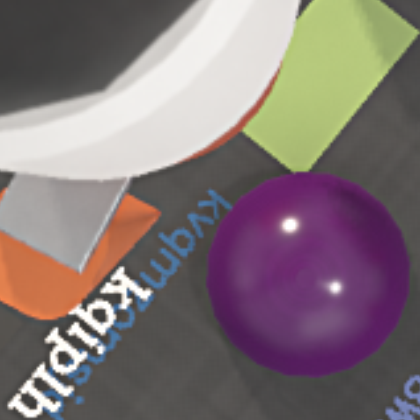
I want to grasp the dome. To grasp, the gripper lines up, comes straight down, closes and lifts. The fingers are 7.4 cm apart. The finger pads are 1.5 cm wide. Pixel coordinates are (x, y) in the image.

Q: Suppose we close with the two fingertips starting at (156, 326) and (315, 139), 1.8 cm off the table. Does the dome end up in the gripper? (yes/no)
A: no
